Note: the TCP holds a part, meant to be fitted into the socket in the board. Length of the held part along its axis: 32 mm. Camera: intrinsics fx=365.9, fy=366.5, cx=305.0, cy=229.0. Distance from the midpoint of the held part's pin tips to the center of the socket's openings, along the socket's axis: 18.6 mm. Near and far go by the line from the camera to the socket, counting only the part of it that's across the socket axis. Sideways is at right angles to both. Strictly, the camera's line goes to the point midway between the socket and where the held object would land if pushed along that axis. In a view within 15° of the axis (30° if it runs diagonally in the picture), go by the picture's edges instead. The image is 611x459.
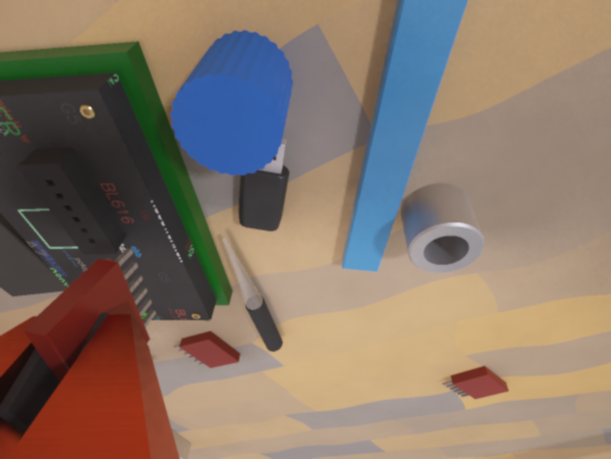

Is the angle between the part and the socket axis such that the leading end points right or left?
right
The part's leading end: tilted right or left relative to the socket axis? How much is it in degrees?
13° right
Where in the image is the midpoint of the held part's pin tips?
(142, 283)
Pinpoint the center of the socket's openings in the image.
(72, 214)
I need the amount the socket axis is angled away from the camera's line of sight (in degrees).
54
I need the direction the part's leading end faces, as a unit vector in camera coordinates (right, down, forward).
[0.23, -0.57, 0.79]
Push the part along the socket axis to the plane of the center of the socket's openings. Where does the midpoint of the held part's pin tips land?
(162, 239)
